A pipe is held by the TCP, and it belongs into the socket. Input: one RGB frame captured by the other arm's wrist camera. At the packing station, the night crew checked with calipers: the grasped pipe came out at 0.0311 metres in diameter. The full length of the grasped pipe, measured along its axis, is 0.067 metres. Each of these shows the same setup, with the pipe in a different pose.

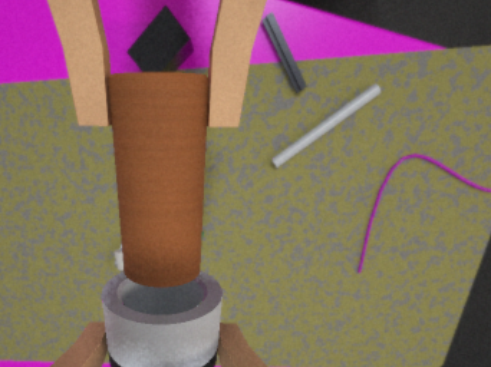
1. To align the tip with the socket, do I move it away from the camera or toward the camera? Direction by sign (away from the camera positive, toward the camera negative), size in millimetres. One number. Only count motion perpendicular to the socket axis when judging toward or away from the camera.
3.4
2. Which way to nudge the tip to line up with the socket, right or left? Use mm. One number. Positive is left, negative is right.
0.1
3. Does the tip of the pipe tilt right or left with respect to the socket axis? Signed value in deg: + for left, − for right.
-0.2
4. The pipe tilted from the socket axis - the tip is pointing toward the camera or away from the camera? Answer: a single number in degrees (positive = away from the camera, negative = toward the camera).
0.0
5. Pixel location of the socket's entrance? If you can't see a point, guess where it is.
[162, 289]
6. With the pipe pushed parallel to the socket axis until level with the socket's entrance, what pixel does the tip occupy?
[162, 293]

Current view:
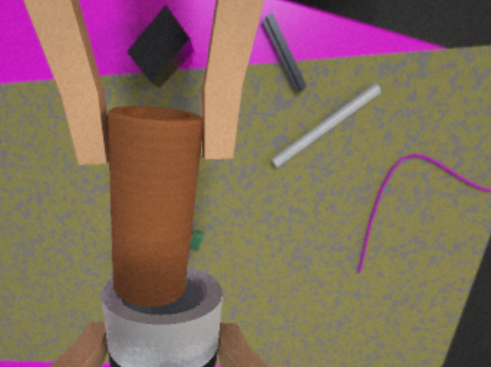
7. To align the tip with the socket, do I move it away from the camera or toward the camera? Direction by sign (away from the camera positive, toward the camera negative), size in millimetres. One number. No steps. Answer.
-1.4
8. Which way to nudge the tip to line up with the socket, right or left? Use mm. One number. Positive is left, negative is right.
-5.5
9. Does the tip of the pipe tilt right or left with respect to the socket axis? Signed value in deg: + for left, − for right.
3.8
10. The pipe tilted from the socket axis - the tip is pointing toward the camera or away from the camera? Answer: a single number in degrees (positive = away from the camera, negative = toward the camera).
5.1
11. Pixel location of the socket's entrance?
[162, 289]
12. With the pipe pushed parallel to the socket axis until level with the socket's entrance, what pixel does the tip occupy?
[149, 288]

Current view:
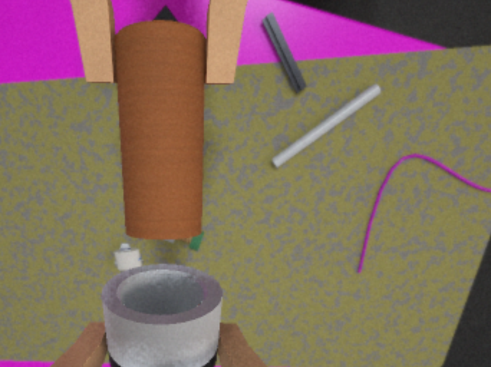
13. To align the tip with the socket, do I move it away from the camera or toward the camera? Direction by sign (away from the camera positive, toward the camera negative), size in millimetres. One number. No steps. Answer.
-4.7
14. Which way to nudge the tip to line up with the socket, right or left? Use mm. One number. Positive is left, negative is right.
0.9
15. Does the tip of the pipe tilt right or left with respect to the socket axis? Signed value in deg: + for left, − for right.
-0.5
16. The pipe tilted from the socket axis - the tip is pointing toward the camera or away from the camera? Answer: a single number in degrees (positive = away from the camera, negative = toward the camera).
-9.9
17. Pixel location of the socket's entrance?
[162, 289]
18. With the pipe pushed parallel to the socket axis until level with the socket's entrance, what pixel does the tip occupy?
[164, 284]

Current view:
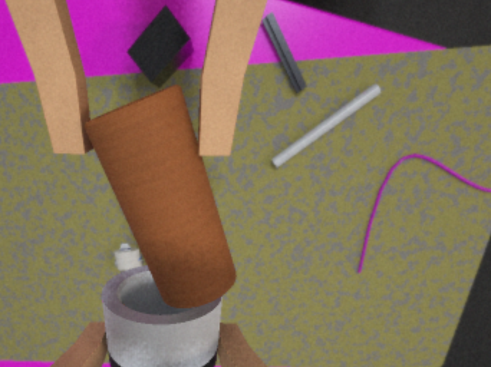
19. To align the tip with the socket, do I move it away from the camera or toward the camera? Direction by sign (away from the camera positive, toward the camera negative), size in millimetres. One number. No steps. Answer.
9.0
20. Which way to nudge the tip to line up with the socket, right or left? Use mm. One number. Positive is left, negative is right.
14.8
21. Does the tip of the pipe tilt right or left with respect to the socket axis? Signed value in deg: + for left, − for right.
-20.0
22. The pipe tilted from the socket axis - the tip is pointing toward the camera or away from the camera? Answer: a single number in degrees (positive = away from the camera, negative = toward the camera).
3.2
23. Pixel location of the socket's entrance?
[162, 289]
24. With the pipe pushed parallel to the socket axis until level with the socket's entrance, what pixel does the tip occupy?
[197, 301]

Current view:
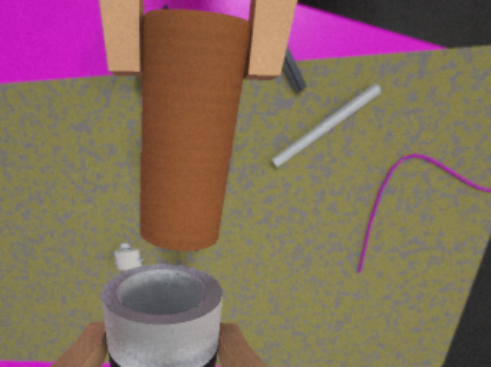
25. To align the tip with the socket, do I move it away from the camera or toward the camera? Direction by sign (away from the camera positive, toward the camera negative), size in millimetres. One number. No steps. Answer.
0.2
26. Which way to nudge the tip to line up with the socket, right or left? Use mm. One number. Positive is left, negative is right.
6.9
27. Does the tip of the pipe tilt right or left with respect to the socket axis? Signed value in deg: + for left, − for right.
3.8
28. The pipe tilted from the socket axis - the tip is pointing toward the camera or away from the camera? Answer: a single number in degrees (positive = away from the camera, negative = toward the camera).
3.4
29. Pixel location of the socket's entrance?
[162, 289]
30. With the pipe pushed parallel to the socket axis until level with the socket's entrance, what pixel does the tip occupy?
[178, 289]

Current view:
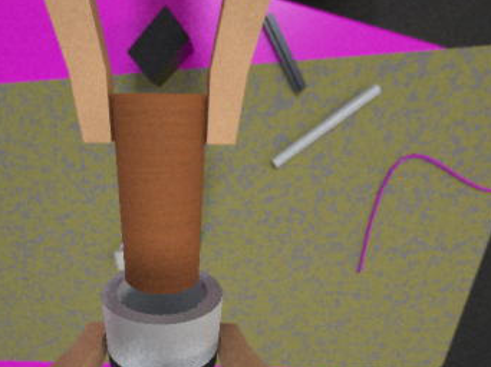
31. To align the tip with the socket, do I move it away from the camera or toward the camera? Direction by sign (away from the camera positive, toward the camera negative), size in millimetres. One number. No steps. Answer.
0.0
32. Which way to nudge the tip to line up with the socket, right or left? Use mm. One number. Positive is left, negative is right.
0.0
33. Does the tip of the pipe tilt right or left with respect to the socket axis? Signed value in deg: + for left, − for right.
0.0
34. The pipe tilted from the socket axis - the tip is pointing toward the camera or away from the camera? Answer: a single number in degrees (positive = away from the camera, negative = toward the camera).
0.0
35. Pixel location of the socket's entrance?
[162, 289]
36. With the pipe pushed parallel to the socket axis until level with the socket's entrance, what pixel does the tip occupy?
[162, 289]

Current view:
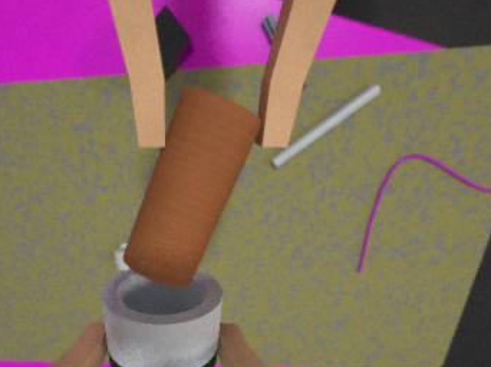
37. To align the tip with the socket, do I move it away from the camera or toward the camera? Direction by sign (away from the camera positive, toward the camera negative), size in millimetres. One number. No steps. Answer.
-2.6
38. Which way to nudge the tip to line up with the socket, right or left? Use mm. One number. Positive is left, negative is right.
-2.0
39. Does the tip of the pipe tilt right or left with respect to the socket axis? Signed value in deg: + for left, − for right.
21.8
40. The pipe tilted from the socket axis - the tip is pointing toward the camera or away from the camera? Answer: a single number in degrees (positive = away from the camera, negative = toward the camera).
-6.7
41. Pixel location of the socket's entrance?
[162, 289]
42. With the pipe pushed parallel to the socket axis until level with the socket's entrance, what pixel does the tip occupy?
[157, 286]

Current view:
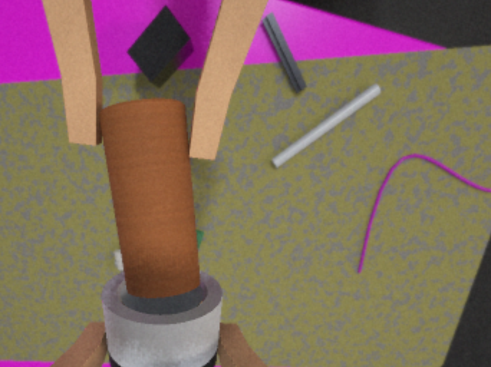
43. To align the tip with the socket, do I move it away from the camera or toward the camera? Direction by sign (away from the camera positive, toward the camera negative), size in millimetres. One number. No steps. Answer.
3.1
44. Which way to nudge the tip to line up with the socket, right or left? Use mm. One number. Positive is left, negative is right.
0.6
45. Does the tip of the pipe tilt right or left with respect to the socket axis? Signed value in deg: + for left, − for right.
-6.0
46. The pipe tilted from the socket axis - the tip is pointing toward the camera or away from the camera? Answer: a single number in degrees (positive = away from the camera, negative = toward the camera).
-11.8
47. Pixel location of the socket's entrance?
[162, 289]
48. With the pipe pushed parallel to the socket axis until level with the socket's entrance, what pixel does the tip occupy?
[163, 293]
